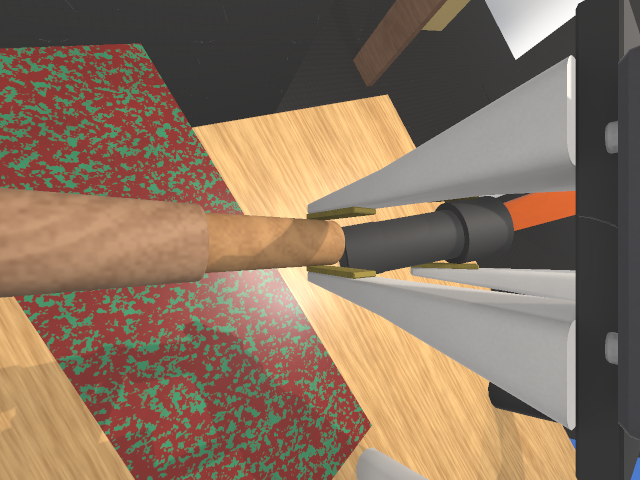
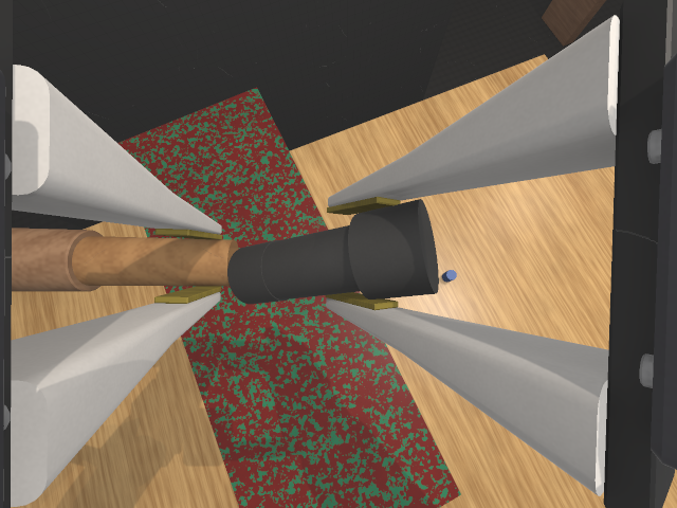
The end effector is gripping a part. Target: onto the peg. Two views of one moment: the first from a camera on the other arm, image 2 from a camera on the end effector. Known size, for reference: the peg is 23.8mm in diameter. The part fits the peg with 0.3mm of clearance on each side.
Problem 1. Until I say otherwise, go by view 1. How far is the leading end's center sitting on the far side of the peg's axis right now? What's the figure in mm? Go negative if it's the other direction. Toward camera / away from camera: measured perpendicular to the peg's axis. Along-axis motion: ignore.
-0.1
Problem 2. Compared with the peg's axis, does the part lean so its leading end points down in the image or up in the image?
Down
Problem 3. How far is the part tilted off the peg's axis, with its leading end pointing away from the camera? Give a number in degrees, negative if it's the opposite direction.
32
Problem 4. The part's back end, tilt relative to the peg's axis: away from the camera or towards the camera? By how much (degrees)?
Towards, 32 degrees
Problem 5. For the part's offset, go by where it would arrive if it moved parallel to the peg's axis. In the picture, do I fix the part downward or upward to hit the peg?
Fix it upward in the picture.
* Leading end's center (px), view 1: [341, 253]
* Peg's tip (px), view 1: [330, 242]
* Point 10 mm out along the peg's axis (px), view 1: [343, 242]
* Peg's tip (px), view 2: [233, 263]
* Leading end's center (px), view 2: [249, 275]
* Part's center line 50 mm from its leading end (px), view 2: [336, 261]
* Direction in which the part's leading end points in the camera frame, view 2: [-0.90, 0.15, 0.41]
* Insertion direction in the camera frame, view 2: [-0.99, -0.02, -0.12]
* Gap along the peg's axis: 8.0 mm
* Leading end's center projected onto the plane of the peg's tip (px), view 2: [233, 275]
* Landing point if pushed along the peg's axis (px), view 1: [330, 254]
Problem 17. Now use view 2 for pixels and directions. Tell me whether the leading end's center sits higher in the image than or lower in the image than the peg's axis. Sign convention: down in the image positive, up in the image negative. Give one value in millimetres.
6.2
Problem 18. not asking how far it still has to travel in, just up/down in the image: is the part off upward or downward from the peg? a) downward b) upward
a
